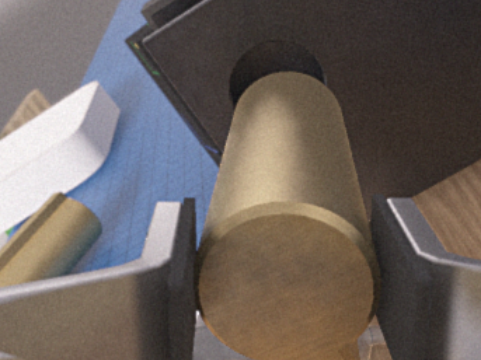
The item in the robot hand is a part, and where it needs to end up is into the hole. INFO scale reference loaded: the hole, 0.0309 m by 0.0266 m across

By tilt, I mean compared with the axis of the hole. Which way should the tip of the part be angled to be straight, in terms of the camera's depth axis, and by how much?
Toward the camera, 6°
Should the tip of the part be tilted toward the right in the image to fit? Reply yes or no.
no
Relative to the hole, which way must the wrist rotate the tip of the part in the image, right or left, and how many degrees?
Left, 6 degrees
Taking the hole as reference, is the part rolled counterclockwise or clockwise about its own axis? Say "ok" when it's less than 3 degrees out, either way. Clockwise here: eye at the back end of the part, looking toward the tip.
Clockwise
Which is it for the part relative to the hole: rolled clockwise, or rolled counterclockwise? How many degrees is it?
4 degrees clockwise
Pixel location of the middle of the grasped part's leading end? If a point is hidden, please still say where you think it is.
(287, 122)
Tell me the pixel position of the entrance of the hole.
(277, 87)
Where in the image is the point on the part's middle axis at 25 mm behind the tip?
(287, 164)
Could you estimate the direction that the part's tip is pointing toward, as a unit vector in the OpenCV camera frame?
[0.06, -0.30, 0.95]
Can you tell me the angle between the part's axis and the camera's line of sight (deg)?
20
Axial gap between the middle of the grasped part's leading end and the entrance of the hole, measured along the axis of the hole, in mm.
24.1 mm
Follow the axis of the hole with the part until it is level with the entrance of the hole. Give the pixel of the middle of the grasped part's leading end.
(277, 88)
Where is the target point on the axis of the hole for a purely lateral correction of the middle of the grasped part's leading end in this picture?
(287, 122)
